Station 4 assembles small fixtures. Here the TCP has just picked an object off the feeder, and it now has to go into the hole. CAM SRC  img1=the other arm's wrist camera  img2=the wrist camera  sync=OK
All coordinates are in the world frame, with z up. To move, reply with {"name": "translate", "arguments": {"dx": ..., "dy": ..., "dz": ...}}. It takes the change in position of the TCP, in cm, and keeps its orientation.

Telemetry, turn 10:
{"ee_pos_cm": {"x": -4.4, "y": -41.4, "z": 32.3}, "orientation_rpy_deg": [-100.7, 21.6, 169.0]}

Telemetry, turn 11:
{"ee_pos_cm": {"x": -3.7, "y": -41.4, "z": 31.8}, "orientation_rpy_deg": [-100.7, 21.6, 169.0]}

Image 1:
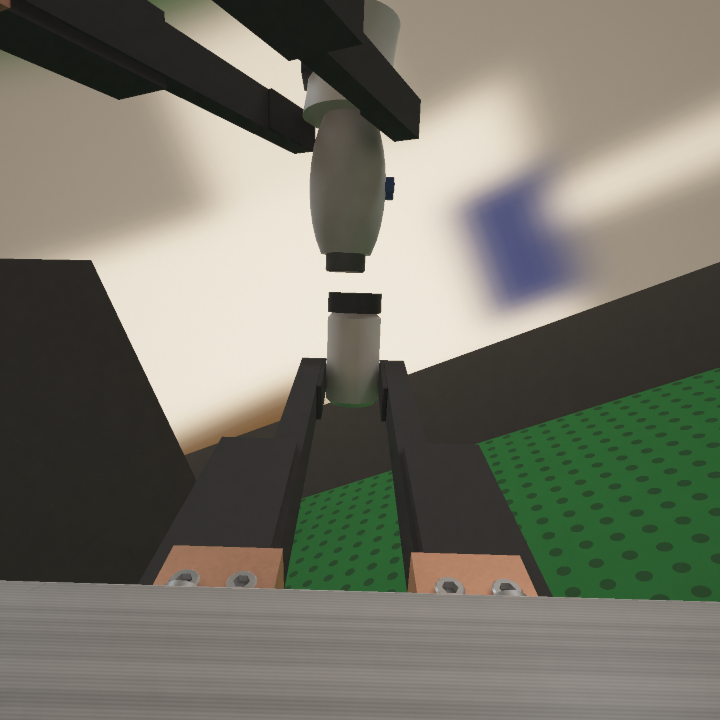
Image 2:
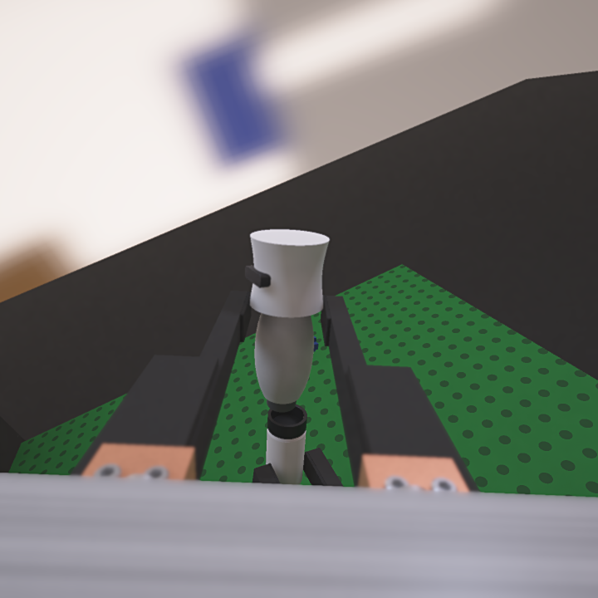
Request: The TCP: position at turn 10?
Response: {"x": -4.4, "y": -41.4, "z": 32.3}
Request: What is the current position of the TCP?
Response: {"x": -3.7, "y": -41.4, "z": 31.8}
